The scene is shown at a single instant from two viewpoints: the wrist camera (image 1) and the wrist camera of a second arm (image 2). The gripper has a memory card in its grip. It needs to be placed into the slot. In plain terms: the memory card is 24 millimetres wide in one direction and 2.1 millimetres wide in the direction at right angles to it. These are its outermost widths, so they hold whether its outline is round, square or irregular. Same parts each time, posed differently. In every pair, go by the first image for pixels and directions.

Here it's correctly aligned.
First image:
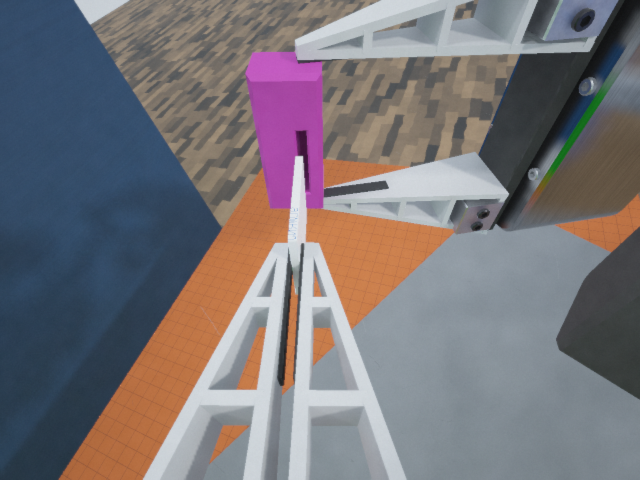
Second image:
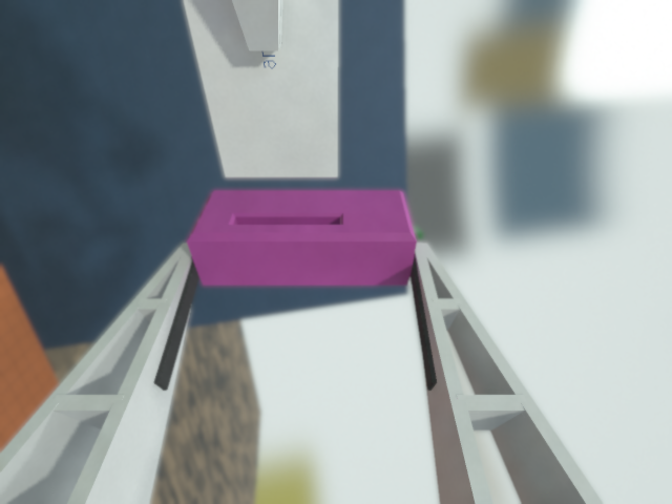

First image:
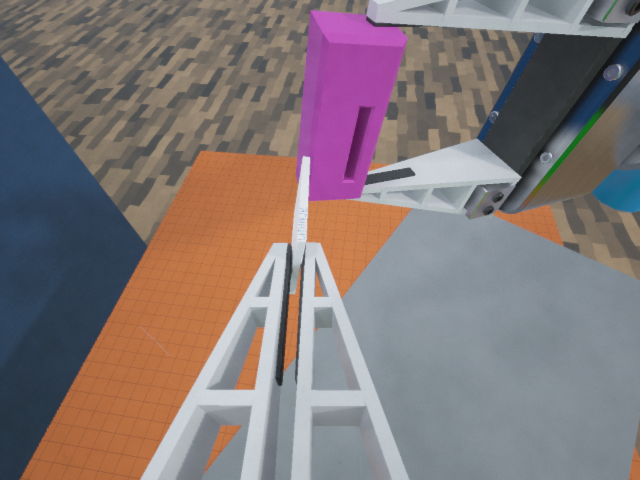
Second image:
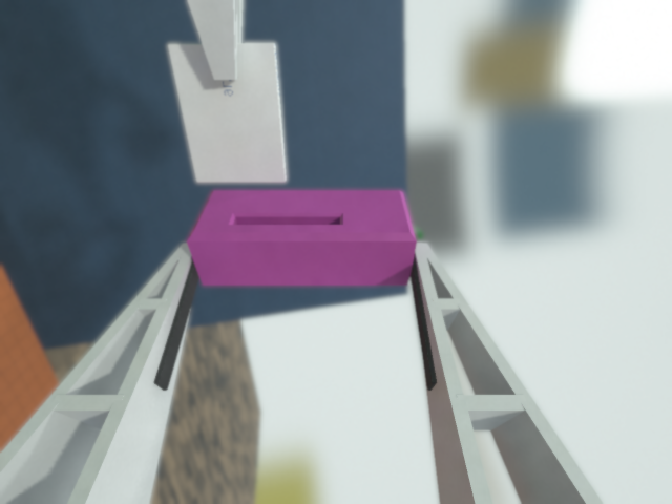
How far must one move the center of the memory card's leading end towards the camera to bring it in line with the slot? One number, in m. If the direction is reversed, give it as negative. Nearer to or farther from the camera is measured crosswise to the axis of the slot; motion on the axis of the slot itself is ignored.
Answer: +0.0063

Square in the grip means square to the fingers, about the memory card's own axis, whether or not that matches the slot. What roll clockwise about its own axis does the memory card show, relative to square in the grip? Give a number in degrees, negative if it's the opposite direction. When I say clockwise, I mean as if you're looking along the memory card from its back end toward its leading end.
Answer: +10

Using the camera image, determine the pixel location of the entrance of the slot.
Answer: (356, 148)

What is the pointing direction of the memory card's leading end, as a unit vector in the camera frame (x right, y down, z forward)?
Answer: [0.01, -0.77, 0.64]

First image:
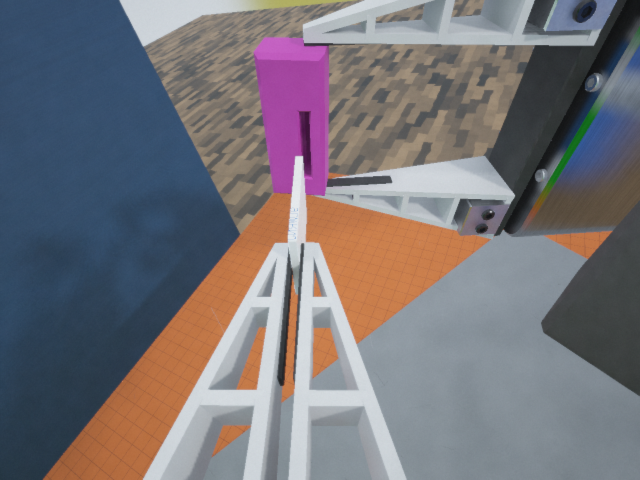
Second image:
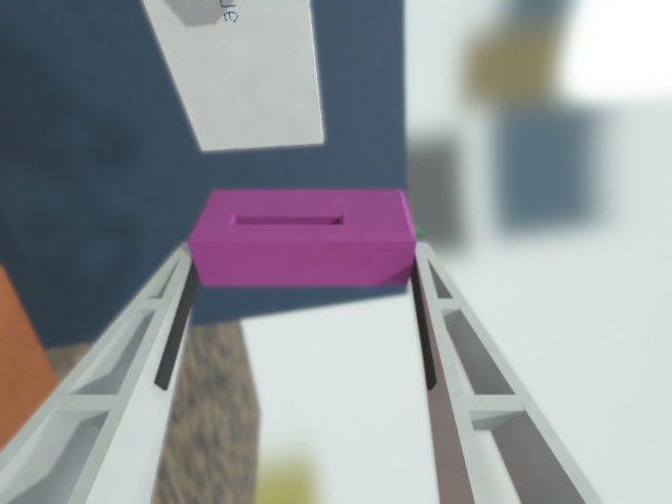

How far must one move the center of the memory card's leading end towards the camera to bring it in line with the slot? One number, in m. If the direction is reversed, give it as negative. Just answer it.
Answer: +0.0024

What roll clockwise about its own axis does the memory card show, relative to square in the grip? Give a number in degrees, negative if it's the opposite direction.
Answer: 0

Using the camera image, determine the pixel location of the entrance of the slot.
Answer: (305, 147)

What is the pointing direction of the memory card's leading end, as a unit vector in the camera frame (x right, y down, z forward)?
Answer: [0.01, -0.77, 0.64]

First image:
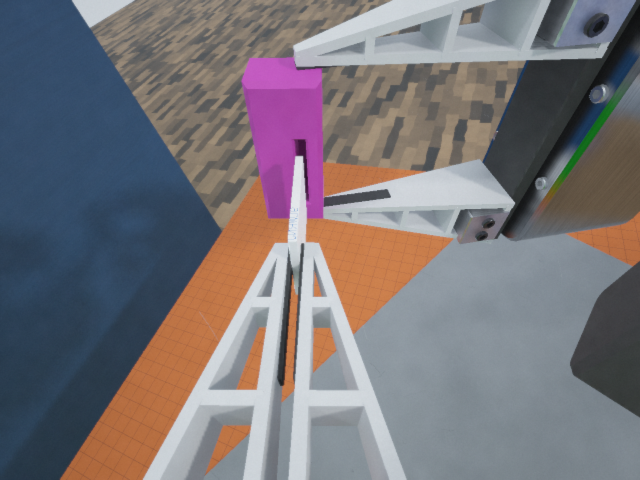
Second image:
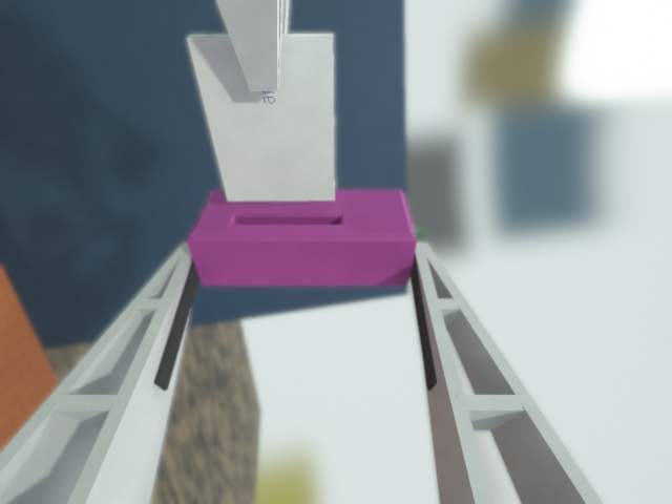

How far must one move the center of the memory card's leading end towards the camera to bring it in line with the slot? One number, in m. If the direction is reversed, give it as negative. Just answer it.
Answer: +0.0007

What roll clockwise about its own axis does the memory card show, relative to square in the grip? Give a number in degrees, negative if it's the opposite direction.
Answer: 0

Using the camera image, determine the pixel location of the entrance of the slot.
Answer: (302, 174)

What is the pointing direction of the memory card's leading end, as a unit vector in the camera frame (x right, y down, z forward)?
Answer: [0.01, -0.77, 0.64]

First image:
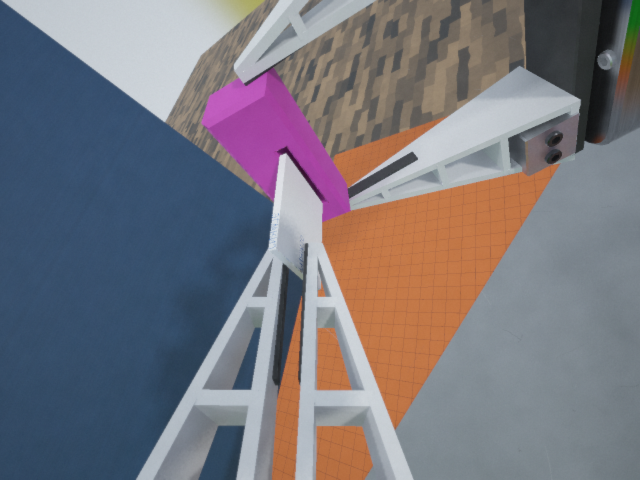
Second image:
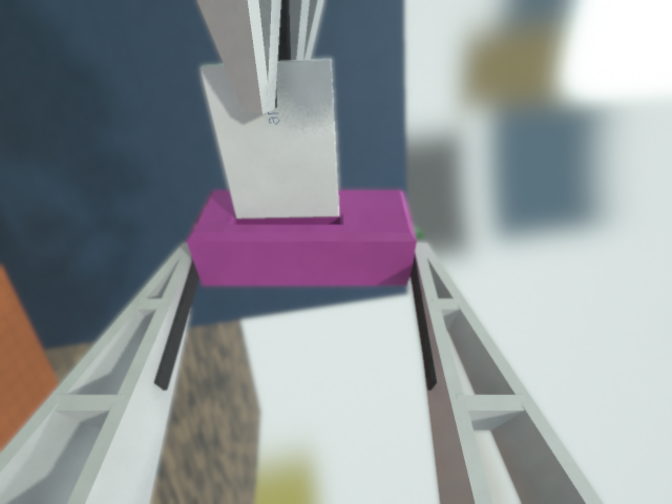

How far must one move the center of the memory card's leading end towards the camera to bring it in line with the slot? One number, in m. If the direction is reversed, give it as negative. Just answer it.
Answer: -0.0003

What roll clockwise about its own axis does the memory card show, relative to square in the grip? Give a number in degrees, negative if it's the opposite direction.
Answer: -25

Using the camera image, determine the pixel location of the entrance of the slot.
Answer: (303, 179)

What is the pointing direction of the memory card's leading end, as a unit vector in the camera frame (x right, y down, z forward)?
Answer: [0.02, -0.83, 0.55]
